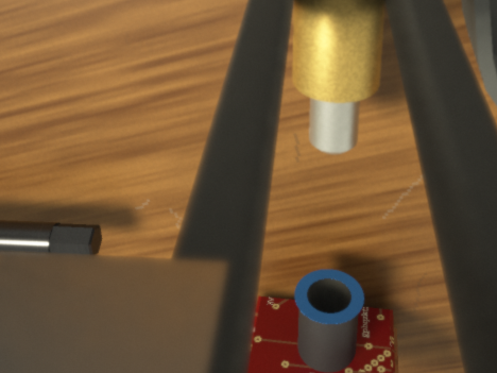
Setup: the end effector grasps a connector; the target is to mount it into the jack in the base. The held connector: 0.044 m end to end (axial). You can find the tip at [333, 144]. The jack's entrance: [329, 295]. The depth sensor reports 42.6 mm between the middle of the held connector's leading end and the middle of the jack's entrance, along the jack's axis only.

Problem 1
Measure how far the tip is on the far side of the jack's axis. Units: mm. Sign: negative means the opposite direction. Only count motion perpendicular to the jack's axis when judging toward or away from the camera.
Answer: -5.2
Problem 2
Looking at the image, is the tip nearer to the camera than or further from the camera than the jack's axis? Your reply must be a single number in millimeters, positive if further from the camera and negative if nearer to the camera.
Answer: -5.2
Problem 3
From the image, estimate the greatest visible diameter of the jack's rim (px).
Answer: 45
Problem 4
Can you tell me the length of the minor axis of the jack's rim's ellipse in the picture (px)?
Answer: 35
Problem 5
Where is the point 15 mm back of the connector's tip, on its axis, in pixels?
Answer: [336, 75]
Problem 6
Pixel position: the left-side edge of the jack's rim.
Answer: [307, 293]
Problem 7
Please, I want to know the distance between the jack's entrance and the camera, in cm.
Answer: 16.6 cm
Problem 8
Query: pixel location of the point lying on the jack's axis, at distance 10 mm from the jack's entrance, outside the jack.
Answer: [330, 259]
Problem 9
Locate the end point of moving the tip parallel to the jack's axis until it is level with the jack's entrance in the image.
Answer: [325, 314]
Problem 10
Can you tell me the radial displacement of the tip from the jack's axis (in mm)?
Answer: 5.3
